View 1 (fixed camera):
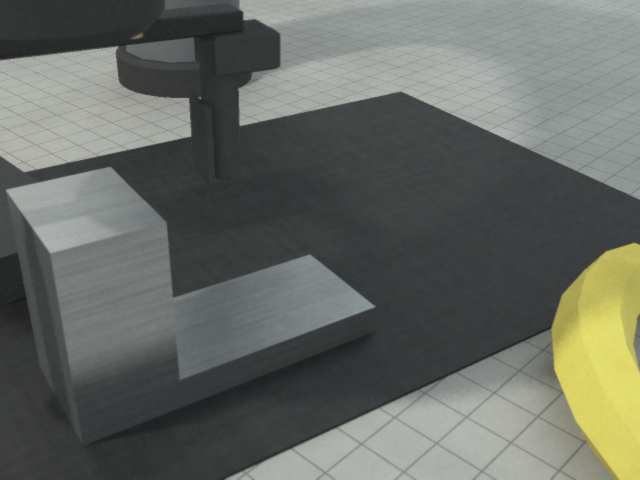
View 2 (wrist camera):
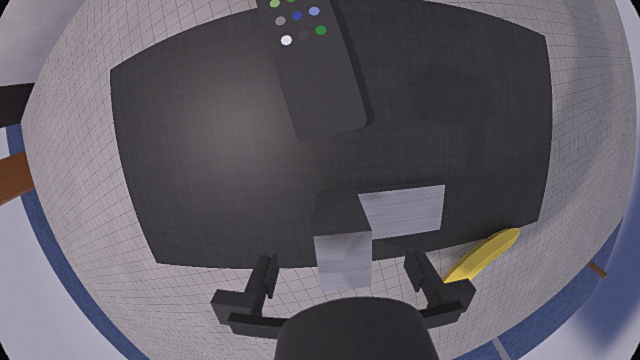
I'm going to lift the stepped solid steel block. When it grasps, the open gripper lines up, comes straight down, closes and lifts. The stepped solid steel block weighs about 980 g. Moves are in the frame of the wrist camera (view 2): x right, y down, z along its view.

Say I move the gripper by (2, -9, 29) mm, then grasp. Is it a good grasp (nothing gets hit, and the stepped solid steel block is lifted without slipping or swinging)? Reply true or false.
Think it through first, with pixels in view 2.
Open fingertips: (288, 235) and (393, 232)
Their height above the table: 36 mm
Way in: clear.
The fingers overlap it by 31 mm from their tips.
Width at the pads: 32 mm
Once gripped, the pads press on it about 5° from head-on.
Weight: about 980 g
Center of mass: (360, 227), 15 mm horizontally from the middle of where it's gripped
The pads can hold that.
Answer: true

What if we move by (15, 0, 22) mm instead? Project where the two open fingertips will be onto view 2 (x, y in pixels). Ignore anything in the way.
(306, 251) and (413, 245)
